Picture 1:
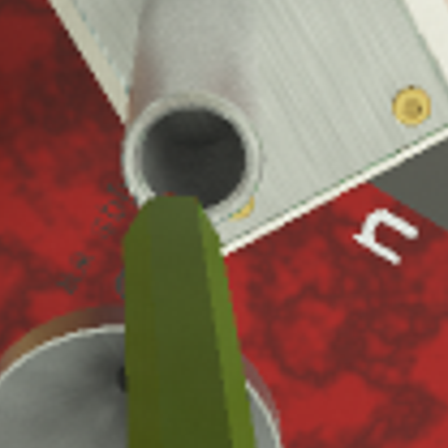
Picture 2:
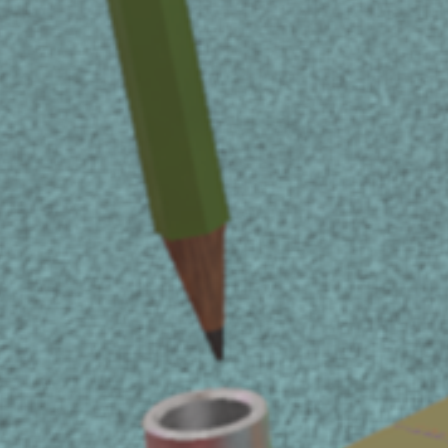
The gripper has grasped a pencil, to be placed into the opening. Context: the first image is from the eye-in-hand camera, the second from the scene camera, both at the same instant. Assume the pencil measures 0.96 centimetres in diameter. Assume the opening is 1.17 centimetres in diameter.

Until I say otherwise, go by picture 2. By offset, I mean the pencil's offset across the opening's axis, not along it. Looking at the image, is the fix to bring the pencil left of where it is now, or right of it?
The fix is to bring it left.
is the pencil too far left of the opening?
no
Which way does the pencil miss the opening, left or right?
right
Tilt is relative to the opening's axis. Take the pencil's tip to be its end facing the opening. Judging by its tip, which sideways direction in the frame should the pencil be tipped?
Left
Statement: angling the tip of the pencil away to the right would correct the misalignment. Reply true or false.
false
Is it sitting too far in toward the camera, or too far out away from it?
Too far in toward the camera
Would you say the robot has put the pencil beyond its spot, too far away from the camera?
No
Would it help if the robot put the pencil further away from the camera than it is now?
Yes
